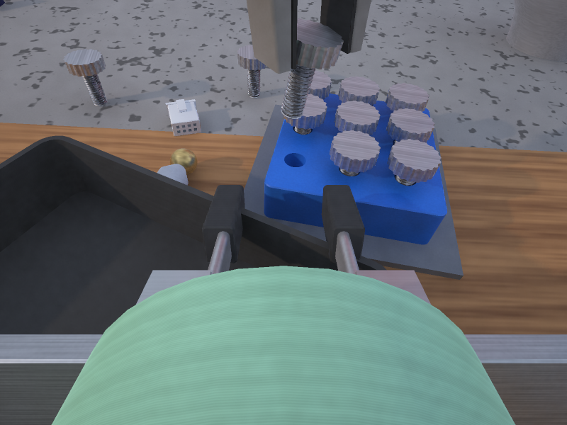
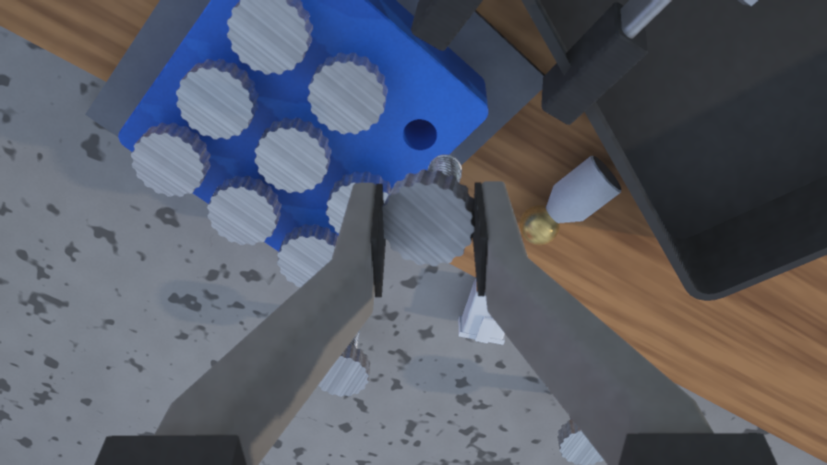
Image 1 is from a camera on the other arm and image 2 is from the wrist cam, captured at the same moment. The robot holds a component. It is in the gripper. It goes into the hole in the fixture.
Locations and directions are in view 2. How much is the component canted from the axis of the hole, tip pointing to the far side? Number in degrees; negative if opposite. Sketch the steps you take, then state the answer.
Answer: If it were straight, the component would be seen about 29° from end-on
It's seen about 26° from end-on
Its back end leans 29 - 26 = 3° to the near side, so its tip points to the far side
So: 3

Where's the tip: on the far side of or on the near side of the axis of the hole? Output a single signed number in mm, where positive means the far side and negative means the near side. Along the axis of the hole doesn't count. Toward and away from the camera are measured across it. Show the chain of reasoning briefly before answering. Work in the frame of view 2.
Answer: View 2: tip at (445, 169), hole at (419, 134)
View 1: tip at (291, 113), hole at (295, 160)
Let g be the gap along the axis, d the offset away from view 2's camera, and s the offset to the right in view 2
s ≈ 6.9 mm
In view 2 it looks 7.5 mm out along the axis: 0.43 g + 0.9 d - 0.04 s = 7.5
In view 1 it looks 16.1 mm out along the axis: 0.77 g + 0.53 d - 0.36 s = 16.1
Solving: g = 27.1 mm, d = -4.3 mm
So: -4.3

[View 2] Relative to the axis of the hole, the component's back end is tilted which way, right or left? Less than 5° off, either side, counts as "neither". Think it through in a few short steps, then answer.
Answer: Tip at (445, 169)
20 mm back along its center line: (432, 208)
If it were straight, that would be at (445, 214)
The difference has a component of 13.1 px left
At about 4.75 px/mm, that's 13.1 / 4.75 = 2.8 mm
Its back end leans asin(2.8 / 20) = 8° that way, so its tip points right
So: Left
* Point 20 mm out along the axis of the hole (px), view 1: (299, 120)
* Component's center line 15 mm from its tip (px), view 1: (301, 73)
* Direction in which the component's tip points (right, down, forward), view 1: [-0.21, 0.65, 0.73]
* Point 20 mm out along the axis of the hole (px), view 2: (417, 170)
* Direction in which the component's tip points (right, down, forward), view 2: [0.18, -0.49, 0.85]
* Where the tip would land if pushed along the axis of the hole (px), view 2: (446, 120)
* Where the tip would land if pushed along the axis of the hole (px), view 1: (286, 171)
